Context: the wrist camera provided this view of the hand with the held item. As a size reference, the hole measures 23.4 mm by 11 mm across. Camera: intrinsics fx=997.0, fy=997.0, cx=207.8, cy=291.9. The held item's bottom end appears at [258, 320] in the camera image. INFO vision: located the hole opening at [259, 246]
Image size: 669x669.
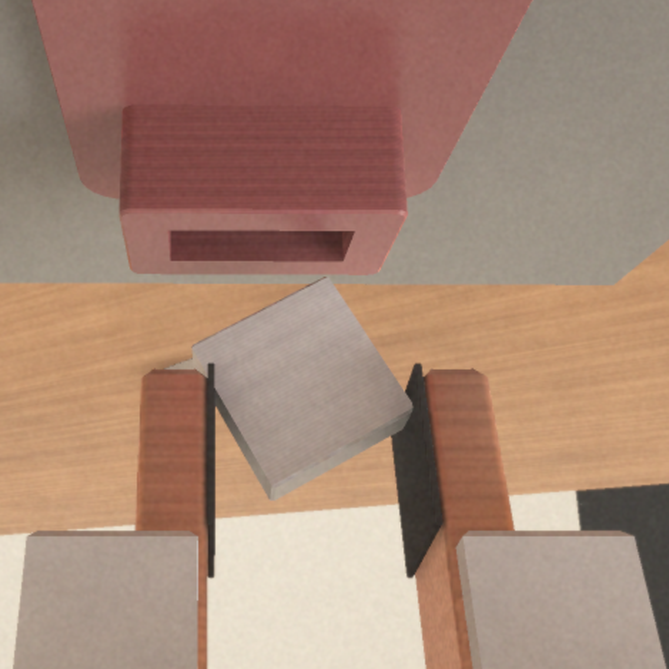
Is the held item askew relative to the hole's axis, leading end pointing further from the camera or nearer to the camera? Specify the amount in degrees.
5° further
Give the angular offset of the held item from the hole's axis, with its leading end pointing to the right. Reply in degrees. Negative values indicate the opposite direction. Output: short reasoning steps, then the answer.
Leading end at [258, 320]
20 mm back along its center line: [339, 451]
If it were straight, that would be at [261, 474]
The difference has a component of 78.5 px to the right
At about 8.09 px/mm, that's 78.5 / 8.09 = 9.7 mm
Its back end leans asin(9.7 / 20) = 29° that way, so its leading end points to the left
Answer: -29
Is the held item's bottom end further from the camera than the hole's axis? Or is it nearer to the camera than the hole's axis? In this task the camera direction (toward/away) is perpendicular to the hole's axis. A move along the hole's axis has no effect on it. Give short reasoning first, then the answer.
Leading end at [258, 320], hole at [259, 246]
Gap along the axis ≈ 8.8 mm
Pushed straight in, it lands at [257, 257]
Its miss has a component of 11.2 px further from the camera
Scale that way ≈ 2.69 px/mm
Offset = 11.2 / 2.69 = 4.2 mm
Answer: Further
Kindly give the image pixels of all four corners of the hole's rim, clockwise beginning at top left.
[167, 230], [355, 231], [343, 261], [170, 260]
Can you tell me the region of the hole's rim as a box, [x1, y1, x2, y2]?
[167, 230, 355, 261]
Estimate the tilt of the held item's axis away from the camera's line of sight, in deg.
71
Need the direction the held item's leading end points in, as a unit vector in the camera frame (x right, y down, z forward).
[-0.48, -0.79, 0.37]
